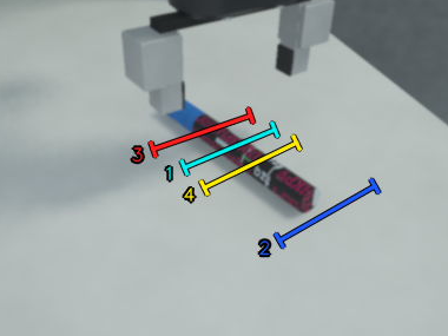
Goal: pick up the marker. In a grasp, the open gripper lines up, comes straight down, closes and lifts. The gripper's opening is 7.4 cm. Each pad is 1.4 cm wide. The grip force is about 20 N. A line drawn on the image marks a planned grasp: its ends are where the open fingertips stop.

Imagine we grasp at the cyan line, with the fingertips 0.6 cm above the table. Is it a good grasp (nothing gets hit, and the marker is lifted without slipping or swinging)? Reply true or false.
true
